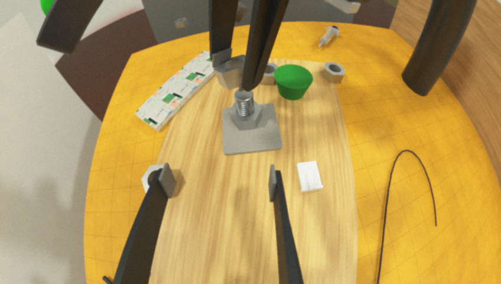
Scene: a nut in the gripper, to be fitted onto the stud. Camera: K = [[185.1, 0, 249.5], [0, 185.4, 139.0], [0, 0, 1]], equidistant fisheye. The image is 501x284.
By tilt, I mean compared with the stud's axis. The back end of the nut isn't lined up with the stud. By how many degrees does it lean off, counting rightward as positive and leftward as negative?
-11°
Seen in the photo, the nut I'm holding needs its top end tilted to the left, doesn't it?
No
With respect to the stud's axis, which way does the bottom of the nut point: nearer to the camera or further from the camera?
nearer
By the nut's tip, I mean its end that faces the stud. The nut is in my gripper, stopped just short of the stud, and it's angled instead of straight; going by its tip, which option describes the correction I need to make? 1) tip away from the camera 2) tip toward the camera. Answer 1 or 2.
1
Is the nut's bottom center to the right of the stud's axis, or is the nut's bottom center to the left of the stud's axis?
left
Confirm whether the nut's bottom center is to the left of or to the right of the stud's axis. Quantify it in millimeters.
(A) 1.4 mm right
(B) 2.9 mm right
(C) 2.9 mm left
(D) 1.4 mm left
C
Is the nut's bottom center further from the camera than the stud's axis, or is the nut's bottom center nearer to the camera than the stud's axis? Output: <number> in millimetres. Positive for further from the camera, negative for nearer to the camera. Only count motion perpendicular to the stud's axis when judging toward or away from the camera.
-1.6
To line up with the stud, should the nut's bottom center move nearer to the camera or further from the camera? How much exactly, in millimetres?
further, 1.6 mm
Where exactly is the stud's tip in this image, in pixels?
[243, 93]
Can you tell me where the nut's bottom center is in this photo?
[238, 79]
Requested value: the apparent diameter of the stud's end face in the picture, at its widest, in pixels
18 px
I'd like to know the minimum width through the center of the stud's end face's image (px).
12 px
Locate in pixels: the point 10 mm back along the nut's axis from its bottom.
[235, 69]
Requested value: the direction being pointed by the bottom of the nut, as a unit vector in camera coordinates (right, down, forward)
[0.26, 0.67, 0.69]
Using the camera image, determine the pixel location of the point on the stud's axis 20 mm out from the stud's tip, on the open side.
[241, 78]
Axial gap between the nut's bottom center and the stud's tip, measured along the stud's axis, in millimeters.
21.1 mm
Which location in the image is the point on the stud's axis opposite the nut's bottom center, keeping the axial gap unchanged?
[241, 77]
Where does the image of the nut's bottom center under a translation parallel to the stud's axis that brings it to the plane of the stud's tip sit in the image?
[240, 95]
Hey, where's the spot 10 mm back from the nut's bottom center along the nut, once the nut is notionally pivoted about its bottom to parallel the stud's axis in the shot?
[237, 70]
